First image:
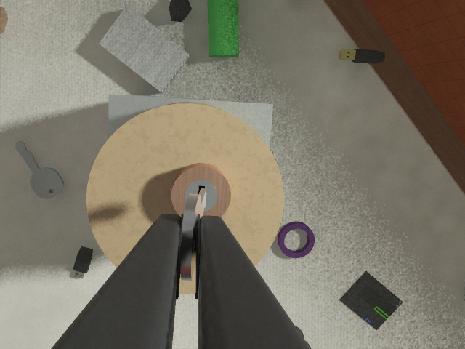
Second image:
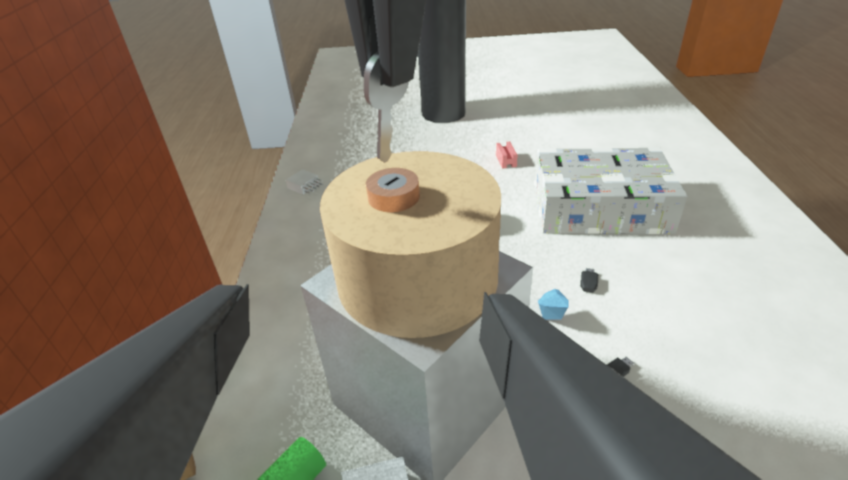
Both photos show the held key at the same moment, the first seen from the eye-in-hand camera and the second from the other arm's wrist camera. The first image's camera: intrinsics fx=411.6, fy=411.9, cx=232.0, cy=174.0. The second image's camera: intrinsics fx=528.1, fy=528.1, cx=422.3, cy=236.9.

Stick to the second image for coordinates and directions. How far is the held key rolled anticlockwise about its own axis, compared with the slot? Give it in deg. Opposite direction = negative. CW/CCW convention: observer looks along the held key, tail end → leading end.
0
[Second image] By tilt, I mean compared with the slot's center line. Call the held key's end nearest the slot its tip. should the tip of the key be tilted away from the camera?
no
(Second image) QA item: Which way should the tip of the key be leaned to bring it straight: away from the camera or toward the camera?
The tip should be leaned 2° toward the camera.
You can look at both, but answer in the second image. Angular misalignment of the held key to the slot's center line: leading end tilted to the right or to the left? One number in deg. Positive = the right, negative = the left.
-7
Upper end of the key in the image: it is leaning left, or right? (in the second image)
right
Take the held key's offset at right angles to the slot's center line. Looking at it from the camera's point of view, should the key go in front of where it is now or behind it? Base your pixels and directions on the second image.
behind
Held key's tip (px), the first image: [203, 196]
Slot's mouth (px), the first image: [201, 195]
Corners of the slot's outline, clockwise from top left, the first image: [198, 185], [204, 186], [203, 205], [197, 205]
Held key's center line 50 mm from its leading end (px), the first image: [187, 248]
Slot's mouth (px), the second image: [392, 181]
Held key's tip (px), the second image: [384, 161]
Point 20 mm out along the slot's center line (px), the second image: [388, 145]
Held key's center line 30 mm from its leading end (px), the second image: [386, 103]
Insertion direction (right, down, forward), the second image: [0.06, 0.78, 0.62]
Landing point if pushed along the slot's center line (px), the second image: [387, 183]
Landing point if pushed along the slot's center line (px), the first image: [203, 189]
